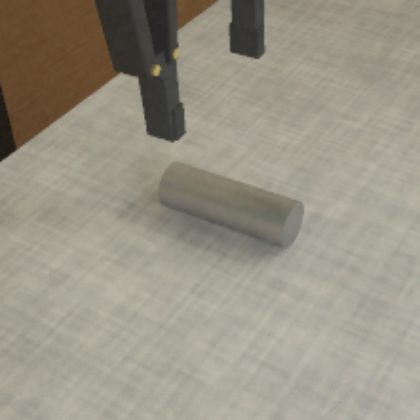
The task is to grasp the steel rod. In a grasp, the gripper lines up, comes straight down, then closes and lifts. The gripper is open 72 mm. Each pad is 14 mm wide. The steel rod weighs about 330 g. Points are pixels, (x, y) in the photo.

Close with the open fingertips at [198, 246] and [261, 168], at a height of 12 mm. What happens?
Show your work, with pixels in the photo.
Way in: clear.
The fingers overlap it by 14 mm from their tips.
Width at the pads: 26 mm
Once gripped, the pads press on it head-on.
Weight: about 330 g
Center of mass: [230, 203], 1 mm horizontally from the middle of where it's gripped
The pads can hold that.
Answer: It's held firmly, and lifts cleanly.
